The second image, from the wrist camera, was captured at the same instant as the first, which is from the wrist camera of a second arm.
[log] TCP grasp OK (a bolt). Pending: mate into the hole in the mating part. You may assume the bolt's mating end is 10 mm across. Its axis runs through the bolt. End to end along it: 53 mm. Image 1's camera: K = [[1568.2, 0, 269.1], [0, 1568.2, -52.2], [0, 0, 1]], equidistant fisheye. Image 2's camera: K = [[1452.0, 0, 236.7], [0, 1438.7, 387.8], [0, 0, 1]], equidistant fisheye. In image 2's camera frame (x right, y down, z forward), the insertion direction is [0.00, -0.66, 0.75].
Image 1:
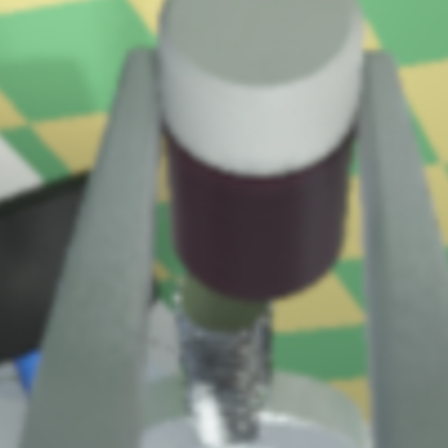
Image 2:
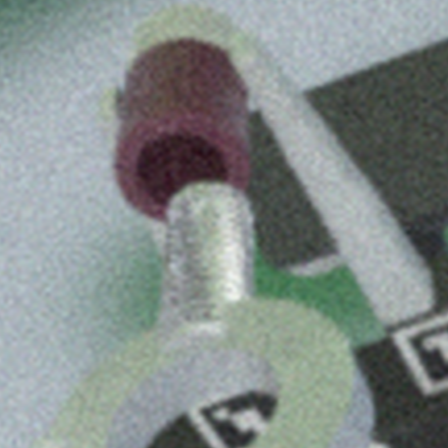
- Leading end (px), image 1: (224, 294)
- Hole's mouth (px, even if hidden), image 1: (258, 229)
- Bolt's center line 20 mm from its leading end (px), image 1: (226, 388)
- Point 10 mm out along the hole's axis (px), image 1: (257, 284)
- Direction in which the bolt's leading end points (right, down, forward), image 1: [0.01, -0.69, -0.72]
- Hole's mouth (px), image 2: (181, 171)
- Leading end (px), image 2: (209, 216)
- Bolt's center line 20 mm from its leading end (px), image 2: (206, 324)
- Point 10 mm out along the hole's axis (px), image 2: (178, 218)
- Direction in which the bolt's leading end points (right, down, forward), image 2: [0.00, -0.66, 0.75]
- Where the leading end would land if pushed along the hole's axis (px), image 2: (211, 171)
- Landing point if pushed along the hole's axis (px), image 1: (223, 241)

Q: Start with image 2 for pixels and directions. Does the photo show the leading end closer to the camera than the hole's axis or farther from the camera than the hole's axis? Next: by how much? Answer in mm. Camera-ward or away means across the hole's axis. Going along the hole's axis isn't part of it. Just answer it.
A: 0.3 mm closer

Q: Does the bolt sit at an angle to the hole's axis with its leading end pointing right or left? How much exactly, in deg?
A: 0°

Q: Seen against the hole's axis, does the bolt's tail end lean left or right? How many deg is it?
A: 0°

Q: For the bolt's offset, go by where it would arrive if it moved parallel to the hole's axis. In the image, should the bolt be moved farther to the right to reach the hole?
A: No

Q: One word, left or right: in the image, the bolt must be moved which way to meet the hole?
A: left
